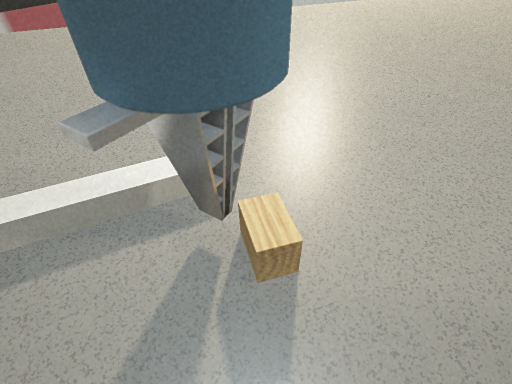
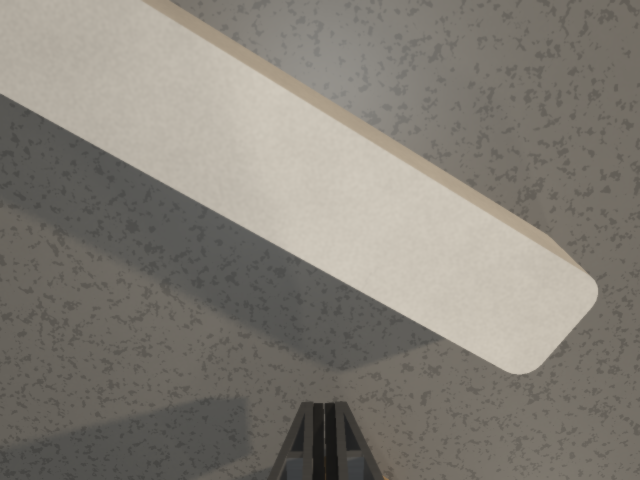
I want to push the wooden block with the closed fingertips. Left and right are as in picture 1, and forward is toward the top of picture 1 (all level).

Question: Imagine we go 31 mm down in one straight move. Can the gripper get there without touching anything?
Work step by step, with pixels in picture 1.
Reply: Path of the gripper's tip: (215, 210) to (220, 242)
Height above the table: 14 mm to -17 mm
After 15 mm, a finger hits the table at (210, 219).
Answer: No
